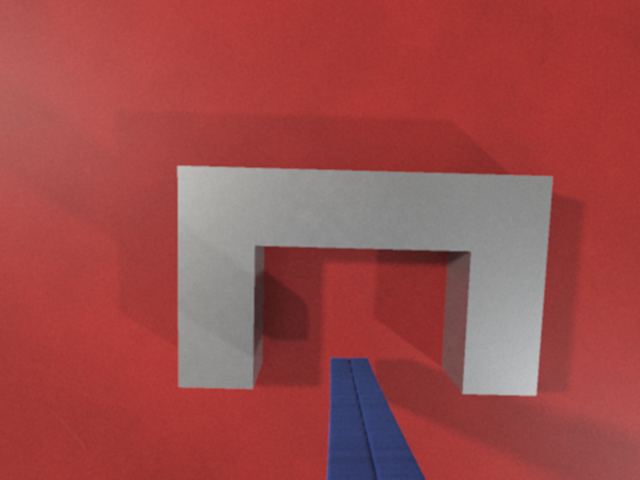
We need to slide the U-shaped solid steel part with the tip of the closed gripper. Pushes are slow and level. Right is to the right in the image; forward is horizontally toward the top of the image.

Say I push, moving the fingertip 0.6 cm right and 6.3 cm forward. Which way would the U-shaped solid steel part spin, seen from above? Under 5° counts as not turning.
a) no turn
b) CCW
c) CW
a
